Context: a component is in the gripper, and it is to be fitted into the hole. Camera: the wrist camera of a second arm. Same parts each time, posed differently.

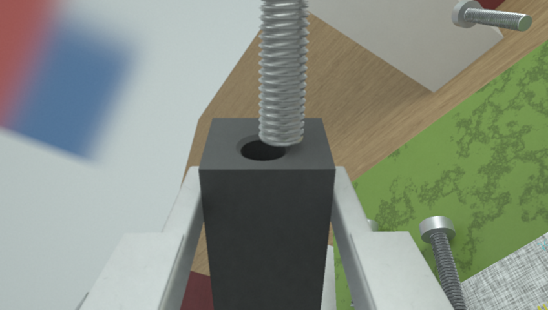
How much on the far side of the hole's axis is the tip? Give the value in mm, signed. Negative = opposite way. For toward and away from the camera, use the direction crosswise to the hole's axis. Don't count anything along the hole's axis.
0.9
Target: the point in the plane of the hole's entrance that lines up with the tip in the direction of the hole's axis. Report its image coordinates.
(281, 145)

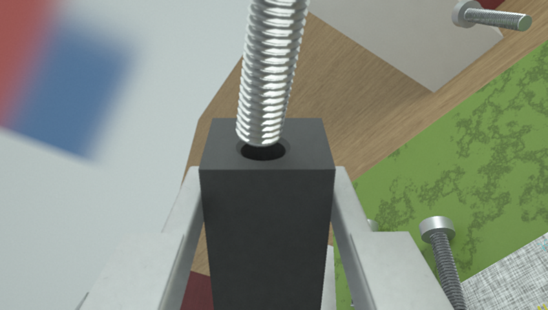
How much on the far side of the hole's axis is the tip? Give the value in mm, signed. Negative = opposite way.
-1.7
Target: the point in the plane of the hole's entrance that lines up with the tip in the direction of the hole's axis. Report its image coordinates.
(258, 148)

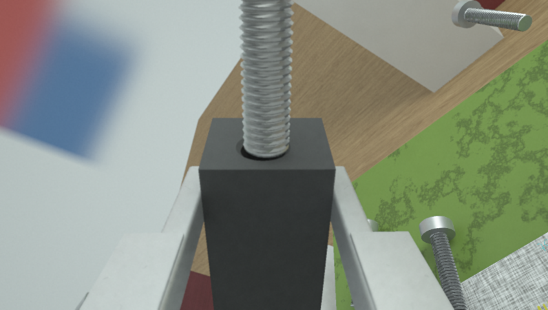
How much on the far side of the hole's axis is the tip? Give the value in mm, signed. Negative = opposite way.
-4.0
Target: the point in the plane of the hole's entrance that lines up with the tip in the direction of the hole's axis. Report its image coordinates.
(266, 151)

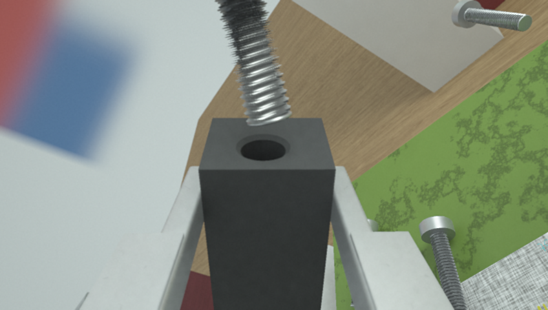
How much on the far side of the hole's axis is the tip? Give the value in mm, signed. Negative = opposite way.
-1.5
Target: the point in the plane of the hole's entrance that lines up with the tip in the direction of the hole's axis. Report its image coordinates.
(269, 148)

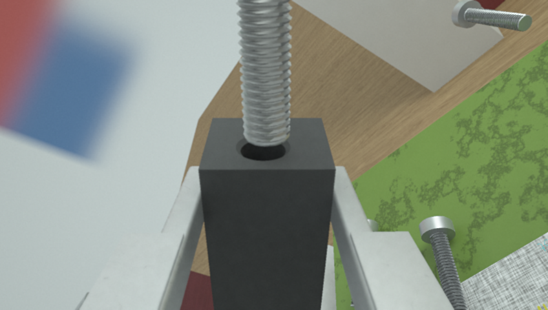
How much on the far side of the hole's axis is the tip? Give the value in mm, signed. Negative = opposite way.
-3.5
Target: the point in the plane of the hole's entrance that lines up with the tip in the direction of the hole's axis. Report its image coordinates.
(266, 150)

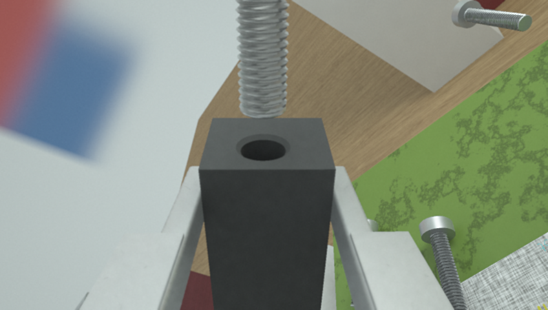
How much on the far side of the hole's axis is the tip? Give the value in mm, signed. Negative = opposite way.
-0.1
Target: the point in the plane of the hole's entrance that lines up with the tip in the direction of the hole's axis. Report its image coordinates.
(263, 146)

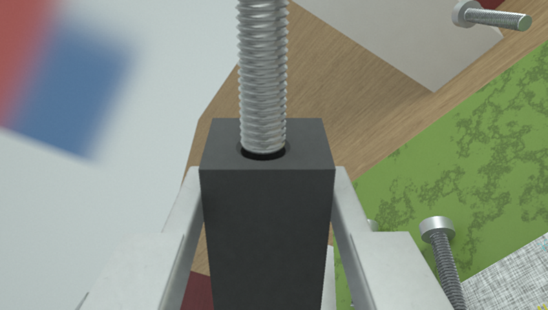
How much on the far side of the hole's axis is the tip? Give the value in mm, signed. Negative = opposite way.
0.0
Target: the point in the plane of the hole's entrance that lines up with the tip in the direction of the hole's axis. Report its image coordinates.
(263, 146)

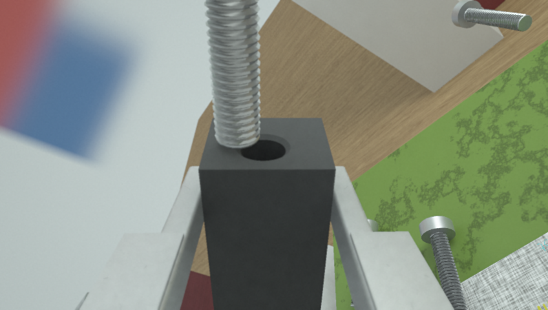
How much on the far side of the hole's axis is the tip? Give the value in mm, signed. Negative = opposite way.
2.6
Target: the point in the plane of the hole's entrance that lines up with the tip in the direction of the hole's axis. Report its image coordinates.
(238, 144)
